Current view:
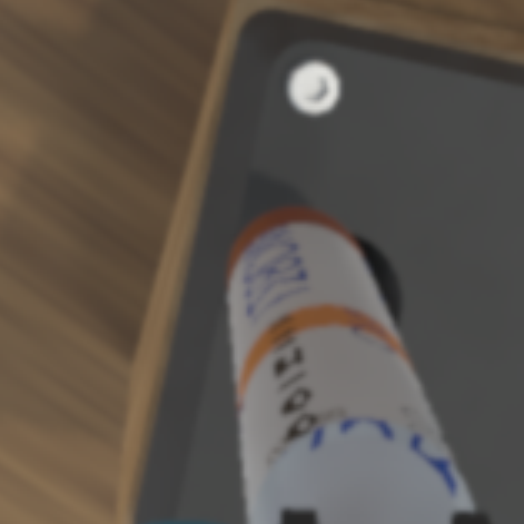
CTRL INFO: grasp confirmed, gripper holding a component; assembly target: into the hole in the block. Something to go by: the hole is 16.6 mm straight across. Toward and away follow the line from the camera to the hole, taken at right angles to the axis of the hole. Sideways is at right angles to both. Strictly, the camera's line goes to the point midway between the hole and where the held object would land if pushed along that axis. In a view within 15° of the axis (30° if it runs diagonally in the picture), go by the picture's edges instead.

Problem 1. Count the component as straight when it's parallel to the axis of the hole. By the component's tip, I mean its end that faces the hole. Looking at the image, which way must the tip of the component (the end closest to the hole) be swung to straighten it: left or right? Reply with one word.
left
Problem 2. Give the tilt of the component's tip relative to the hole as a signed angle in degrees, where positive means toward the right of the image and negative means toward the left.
+3°
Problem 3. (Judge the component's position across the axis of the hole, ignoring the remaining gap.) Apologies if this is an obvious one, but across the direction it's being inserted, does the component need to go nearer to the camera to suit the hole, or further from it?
further
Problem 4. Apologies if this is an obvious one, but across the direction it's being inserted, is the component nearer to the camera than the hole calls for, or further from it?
nearer
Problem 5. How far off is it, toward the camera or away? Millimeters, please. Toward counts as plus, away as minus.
+7.5 mm
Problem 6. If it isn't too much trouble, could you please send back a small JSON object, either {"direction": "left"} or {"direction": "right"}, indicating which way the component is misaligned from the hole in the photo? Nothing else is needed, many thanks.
{"direction": "left"}
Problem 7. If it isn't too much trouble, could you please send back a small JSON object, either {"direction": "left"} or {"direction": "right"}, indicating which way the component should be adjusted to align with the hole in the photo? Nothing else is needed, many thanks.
{"direction": "right"}
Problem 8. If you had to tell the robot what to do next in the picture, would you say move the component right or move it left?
I'd say move it right.
